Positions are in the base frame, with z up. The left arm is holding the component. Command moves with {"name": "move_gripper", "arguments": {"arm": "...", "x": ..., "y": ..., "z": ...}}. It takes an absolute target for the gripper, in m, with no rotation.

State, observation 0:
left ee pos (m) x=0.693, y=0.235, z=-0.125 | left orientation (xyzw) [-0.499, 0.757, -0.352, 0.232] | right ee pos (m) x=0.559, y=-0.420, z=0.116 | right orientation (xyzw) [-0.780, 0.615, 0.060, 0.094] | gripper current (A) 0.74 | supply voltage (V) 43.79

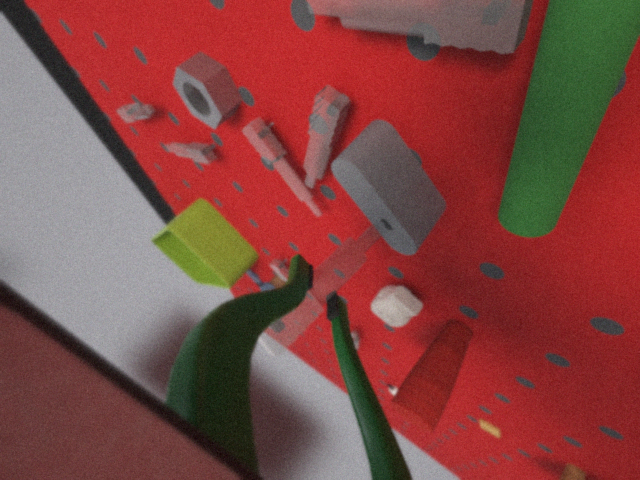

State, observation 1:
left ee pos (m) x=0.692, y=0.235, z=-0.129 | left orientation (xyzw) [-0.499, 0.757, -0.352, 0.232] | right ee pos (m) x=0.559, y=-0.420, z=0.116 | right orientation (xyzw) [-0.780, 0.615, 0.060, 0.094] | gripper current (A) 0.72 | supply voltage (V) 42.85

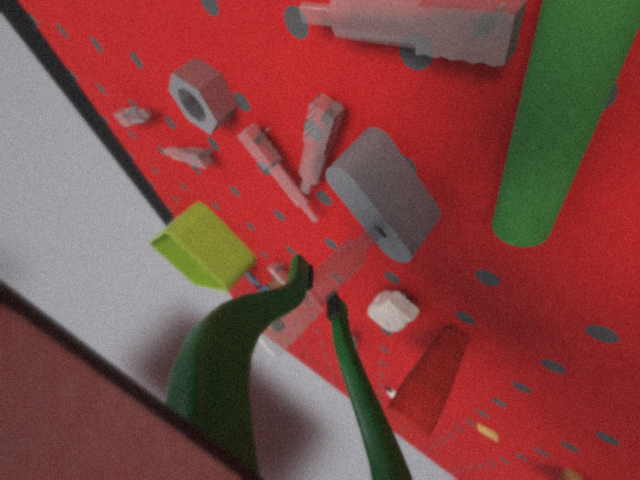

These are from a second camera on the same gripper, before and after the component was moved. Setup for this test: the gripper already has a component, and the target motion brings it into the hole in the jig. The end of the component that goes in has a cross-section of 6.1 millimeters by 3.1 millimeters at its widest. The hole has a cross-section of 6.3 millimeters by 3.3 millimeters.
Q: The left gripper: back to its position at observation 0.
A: {"name": "move_gripper", "arguments": {"arm": "left", "x": 0.693, "y": 0.235, "z": -0.125}}
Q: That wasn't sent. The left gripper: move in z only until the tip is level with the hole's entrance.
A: {"name": "move_gripper", "arguments": {"arm": "left", "x": 0.692, "y": 0.235, "z": -0.130}}
